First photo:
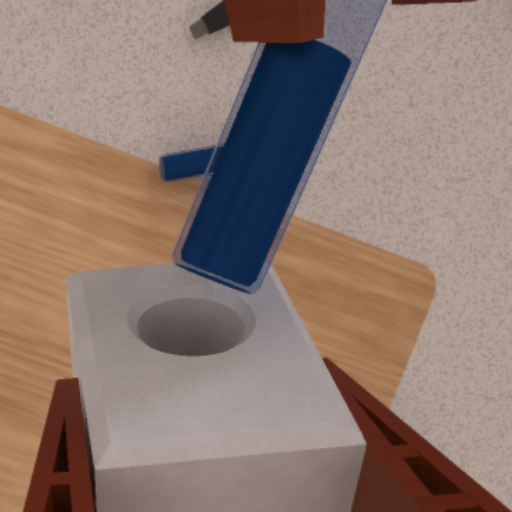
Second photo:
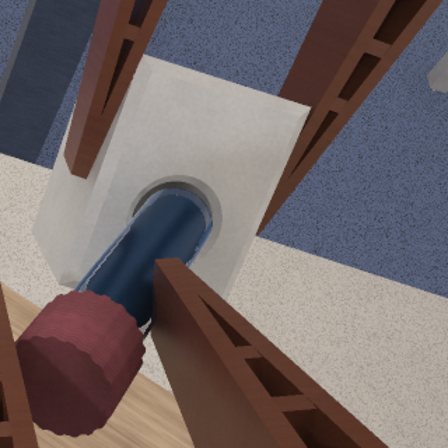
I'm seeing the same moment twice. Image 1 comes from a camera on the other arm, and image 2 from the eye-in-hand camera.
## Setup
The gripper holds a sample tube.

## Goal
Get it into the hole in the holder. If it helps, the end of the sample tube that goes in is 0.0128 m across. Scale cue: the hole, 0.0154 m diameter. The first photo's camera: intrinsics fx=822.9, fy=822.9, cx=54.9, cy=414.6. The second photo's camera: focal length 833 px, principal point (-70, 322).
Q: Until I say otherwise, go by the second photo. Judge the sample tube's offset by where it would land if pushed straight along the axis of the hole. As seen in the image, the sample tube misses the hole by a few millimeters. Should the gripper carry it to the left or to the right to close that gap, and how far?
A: To the right, 1.7 mm
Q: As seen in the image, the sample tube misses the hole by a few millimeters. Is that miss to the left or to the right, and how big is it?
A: To the left, 1.7 mm
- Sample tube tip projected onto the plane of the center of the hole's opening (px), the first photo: (209, 324)
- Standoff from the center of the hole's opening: 7.5 mm
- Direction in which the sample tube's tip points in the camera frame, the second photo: [0.50, -0.49, 0.71]
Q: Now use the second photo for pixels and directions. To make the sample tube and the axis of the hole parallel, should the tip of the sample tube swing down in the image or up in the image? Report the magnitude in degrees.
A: 12 degrees down
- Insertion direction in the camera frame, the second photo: [-0.01, -0.34, 0.94]
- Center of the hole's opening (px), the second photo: (173, 223)
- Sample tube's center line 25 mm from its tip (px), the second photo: (131, 282)
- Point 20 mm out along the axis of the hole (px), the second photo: (208, 251)
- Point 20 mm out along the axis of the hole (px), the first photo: (197, 188)
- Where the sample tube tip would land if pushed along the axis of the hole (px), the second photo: (166, 210)
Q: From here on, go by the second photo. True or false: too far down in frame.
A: False
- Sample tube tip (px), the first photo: (212, 278)
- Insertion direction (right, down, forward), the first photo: [0.07, 0.76, 0.65]
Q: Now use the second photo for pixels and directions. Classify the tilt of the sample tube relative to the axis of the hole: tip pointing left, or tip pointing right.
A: Right
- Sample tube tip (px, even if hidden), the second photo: (177, 219)
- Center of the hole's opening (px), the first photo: (190, 318)
